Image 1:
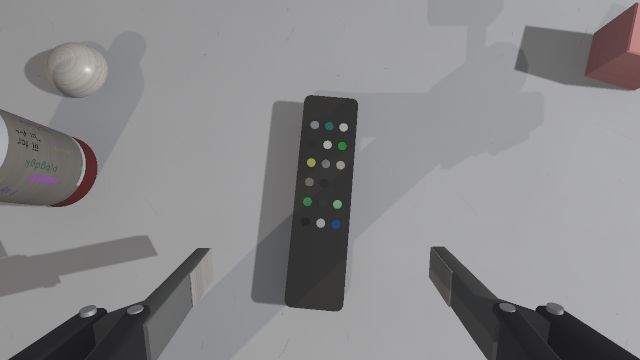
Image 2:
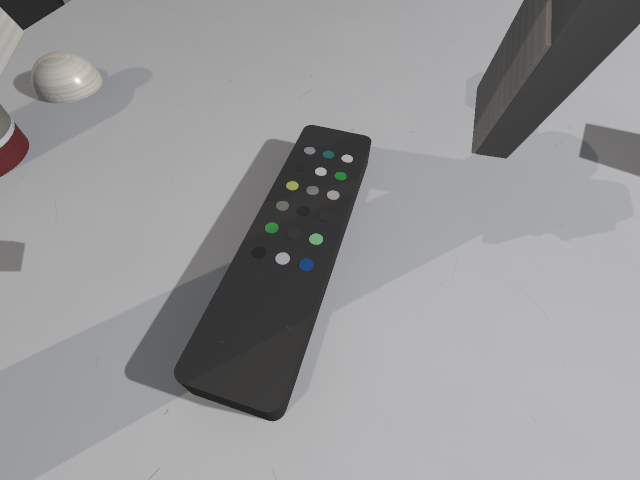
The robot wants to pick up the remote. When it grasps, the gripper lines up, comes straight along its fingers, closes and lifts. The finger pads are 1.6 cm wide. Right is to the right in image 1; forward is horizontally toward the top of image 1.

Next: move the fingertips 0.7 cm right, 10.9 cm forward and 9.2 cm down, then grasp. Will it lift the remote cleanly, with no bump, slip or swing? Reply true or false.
false
